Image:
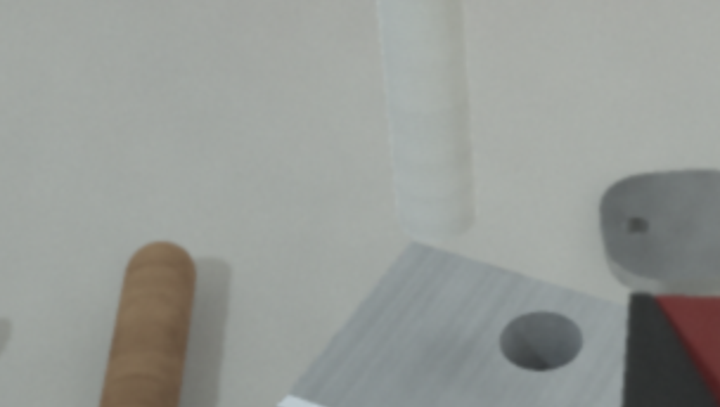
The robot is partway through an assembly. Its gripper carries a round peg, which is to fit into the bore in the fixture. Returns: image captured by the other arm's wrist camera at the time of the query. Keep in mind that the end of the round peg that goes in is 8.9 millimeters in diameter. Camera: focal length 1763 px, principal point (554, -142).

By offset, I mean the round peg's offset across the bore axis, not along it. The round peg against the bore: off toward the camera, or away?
away
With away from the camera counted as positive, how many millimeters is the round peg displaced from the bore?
6.8 mm
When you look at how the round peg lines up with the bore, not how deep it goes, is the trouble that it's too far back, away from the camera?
Yes
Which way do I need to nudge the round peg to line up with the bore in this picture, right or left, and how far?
Right, 10.7 mm
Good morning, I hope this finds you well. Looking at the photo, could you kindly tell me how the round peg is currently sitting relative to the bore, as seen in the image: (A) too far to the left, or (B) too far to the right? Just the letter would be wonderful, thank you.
A
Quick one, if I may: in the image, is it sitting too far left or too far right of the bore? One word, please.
left
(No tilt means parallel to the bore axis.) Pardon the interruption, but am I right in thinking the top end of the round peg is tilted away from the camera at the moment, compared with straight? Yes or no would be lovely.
No
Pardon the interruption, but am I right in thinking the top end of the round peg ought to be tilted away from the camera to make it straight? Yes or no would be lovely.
Yes
